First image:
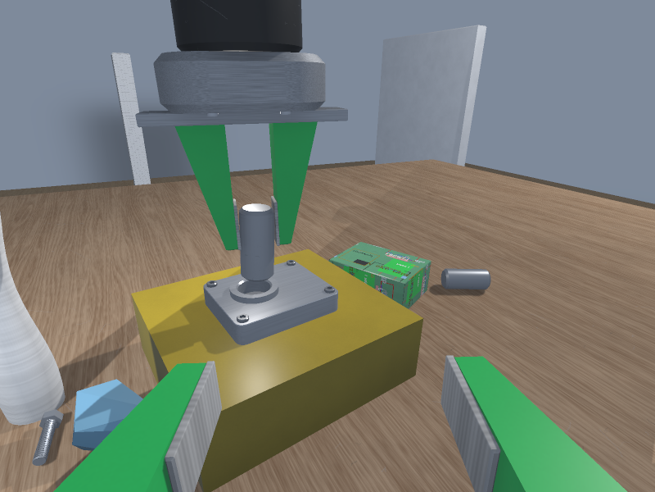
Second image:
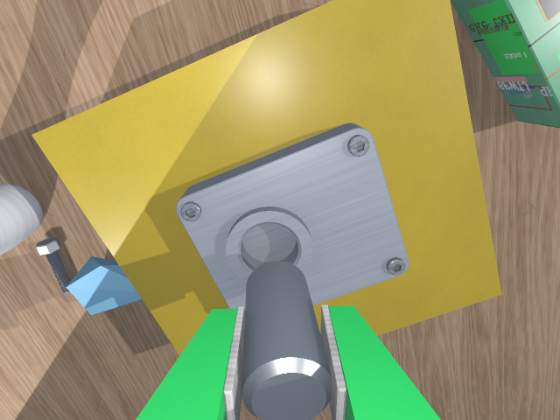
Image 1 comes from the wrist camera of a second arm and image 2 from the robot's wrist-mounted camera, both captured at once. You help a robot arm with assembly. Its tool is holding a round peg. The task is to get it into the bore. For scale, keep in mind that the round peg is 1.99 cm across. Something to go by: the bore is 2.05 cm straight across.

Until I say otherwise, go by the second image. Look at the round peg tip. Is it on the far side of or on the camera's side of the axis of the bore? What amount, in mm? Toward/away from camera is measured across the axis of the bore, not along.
far side, 7 mm
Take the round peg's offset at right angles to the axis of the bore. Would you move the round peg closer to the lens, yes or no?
Yes
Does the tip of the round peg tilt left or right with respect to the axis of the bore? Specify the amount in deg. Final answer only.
left, 2°
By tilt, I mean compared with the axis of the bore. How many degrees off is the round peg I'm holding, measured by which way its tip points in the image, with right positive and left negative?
-2°
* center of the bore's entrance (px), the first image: (254, 285)
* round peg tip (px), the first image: (257, 275)
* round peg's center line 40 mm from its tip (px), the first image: (256, 213)
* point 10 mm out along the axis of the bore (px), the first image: (253, 271)
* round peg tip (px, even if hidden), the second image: (276, 284)
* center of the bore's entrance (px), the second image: (269, 251)
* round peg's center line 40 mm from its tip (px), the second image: (287, 387)
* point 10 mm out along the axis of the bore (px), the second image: (269, 266)
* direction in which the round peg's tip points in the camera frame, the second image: [-0.07, -0.37, 0.93]
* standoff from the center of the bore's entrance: 10 mm
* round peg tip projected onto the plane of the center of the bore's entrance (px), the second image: (275, 267)
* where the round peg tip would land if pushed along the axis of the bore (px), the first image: (258, 290)
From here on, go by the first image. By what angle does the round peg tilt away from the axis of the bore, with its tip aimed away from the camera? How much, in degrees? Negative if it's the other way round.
0
